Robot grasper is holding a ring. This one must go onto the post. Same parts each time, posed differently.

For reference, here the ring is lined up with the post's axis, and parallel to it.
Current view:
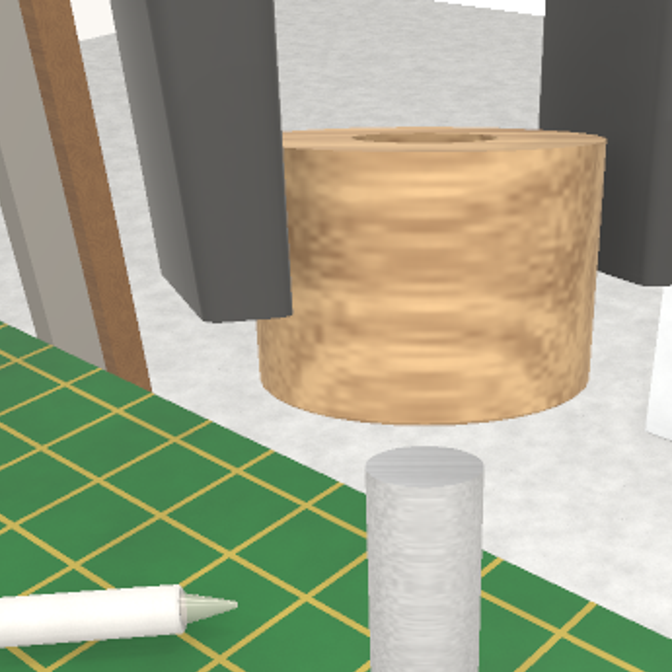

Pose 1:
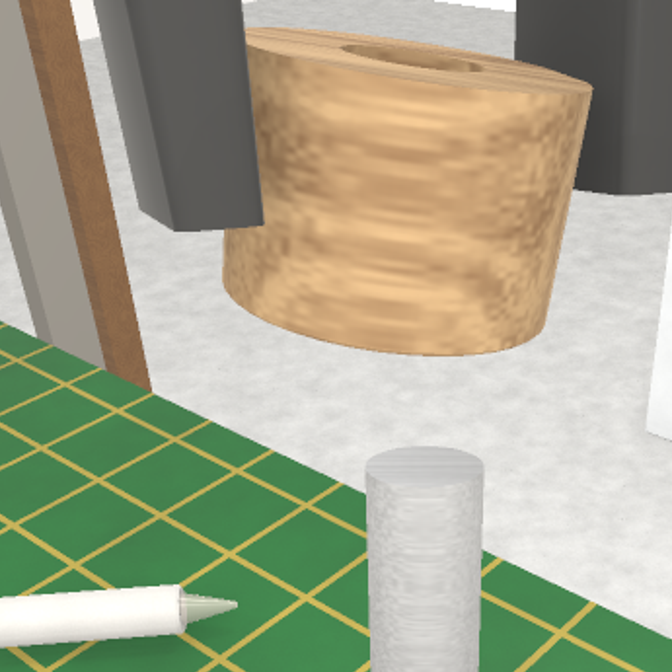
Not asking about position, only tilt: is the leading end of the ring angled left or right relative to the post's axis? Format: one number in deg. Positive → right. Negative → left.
-8

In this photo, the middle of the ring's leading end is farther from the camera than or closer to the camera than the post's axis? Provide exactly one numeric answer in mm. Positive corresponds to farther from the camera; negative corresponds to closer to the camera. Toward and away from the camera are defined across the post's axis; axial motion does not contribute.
3.9

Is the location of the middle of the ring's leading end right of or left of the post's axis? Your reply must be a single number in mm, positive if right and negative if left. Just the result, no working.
-3.2
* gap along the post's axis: 13.7 mm

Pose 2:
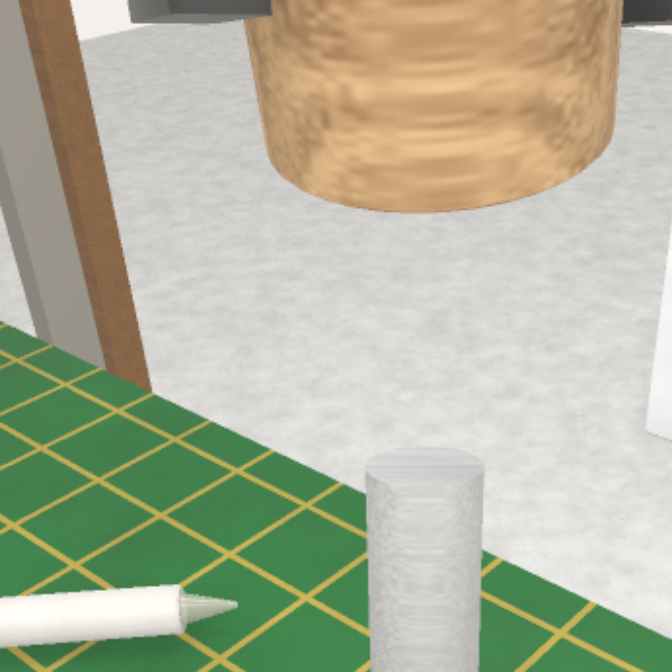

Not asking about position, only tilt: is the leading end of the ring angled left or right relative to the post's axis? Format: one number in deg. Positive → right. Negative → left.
4

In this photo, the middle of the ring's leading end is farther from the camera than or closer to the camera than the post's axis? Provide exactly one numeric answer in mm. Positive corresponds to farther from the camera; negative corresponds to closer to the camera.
3.7

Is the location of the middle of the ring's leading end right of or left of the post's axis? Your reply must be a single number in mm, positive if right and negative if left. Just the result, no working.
1.1
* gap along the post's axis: 26.8 mm

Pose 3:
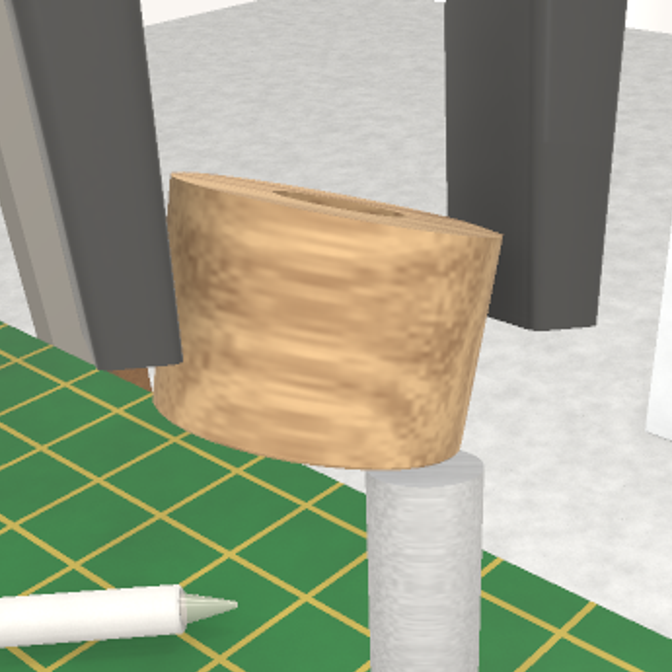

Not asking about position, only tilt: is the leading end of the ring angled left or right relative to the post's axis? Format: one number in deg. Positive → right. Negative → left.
-10

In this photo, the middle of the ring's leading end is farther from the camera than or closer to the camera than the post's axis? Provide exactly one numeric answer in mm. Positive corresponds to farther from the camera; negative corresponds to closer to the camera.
4.0

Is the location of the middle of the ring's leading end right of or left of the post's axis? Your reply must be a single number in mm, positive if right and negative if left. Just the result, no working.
-10.0
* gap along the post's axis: 3.0 mm

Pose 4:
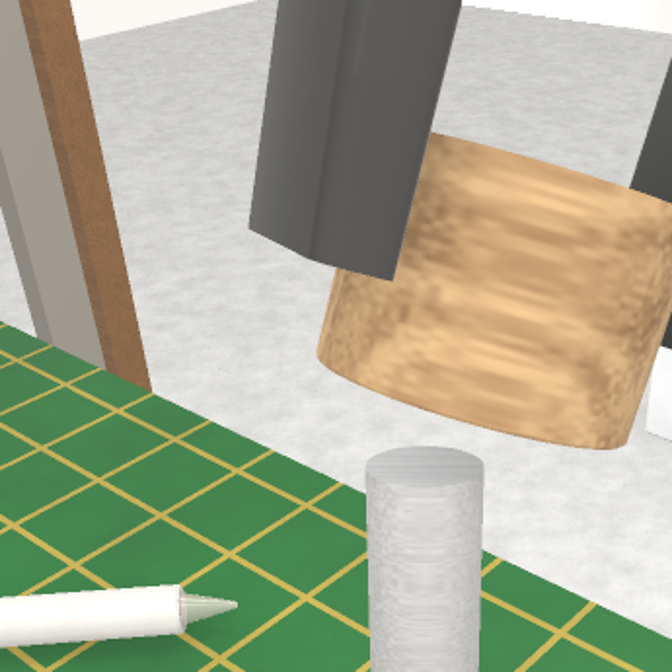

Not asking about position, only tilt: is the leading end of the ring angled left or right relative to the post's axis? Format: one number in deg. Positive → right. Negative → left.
-15

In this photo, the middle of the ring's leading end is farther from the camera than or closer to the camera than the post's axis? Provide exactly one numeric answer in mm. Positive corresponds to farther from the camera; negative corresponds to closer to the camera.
0.5

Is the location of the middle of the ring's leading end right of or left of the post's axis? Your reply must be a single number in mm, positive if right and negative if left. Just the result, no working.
4.0
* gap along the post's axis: 6.0 mm
